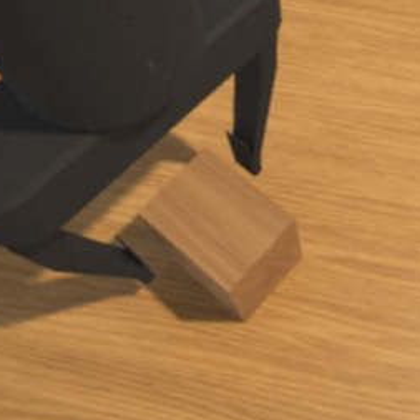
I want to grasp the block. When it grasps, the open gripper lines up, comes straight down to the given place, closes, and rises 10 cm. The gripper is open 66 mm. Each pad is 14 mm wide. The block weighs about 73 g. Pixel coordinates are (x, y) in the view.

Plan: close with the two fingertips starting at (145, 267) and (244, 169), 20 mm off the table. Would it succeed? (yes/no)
yes
